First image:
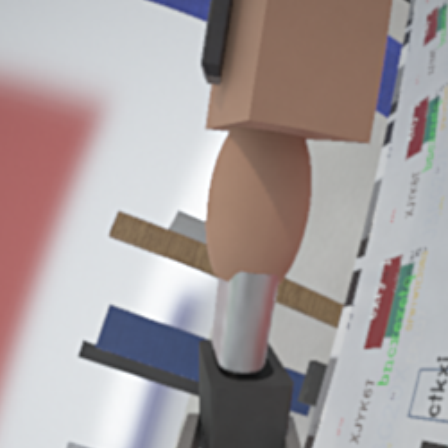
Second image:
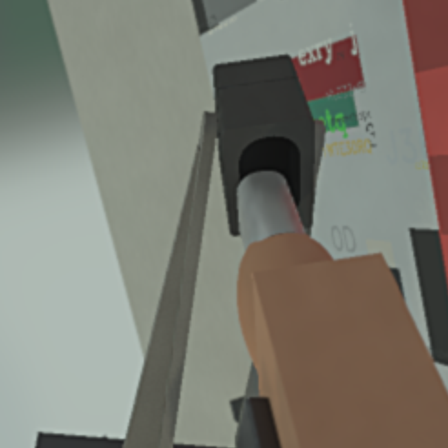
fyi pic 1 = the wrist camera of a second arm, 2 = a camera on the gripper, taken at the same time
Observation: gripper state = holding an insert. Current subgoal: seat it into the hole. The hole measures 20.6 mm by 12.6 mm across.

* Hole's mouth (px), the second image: (269, 181)
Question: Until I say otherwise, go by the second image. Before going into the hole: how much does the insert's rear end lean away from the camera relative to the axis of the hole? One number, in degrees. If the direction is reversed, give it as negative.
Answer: 4
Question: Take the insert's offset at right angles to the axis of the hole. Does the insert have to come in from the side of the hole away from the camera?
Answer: Yes
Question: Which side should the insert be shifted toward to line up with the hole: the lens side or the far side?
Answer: the lens side
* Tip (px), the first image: (236, 353)
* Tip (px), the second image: (261, 206)
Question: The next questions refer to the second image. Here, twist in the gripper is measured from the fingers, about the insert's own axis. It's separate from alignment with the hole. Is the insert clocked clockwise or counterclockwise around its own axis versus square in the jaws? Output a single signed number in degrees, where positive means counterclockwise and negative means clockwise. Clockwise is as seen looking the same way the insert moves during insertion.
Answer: 9
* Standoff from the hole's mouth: 3.6 mm
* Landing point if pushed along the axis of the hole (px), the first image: (236, 367)
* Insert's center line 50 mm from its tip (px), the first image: (269, 121)
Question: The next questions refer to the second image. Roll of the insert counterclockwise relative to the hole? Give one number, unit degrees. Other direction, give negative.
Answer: 1
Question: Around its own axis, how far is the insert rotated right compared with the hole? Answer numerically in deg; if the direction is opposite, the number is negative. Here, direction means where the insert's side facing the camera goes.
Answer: -1
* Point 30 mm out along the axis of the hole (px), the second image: (290, 266)
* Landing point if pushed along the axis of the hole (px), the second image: (259, 197)
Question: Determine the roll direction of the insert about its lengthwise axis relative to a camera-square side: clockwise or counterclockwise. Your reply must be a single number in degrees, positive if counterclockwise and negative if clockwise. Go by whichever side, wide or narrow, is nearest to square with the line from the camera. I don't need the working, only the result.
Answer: -12
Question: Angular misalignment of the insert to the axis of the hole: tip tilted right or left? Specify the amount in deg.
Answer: Left, 3°
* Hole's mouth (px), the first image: (242, 360)
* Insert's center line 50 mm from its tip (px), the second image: (317, 383)
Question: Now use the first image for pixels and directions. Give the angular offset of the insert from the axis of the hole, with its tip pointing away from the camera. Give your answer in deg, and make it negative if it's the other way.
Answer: 2
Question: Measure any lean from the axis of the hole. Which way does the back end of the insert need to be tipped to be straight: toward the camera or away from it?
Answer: The back end needs to be tipped away from the camera.
